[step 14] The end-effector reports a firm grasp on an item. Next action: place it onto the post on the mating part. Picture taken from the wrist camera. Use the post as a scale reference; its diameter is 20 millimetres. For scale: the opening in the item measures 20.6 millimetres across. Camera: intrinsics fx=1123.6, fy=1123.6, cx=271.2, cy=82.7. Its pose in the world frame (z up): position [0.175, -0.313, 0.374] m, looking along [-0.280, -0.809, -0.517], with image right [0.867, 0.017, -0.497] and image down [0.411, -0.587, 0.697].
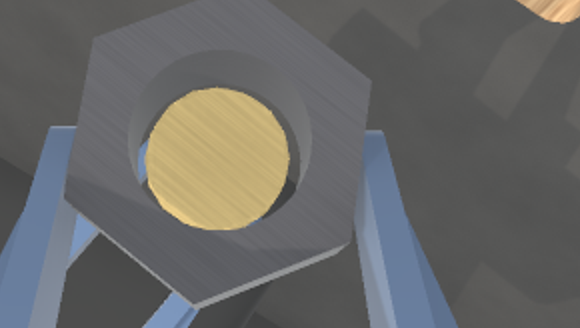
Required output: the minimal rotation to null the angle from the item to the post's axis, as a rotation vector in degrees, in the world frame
[5, 0, -4]

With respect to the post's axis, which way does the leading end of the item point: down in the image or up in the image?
Down

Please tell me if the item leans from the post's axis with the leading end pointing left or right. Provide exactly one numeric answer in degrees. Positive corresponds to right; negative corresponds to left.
1

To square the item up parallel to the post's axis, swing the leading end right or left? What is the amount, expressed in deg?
1° left

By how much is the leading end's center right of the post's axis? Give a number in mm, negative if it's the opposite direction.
0

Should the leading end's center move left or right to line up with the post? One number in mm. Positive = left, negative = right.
0

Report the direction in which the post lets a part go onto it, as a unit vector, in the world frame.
[-0.28, -0.88, -0.39]

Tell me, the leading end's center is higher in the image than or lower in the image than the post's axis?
Lower
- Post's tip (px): [218, 158]
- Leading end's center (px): [219, 163]
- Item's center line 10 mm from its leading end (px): [219, 149]
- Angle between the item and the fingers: 42°
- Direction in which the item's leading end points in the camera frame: [-0.05, 0.23, 0.97]
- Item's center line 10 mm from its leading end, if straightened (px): [221, 158]
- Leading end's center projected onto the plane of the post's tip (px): [218, 167]
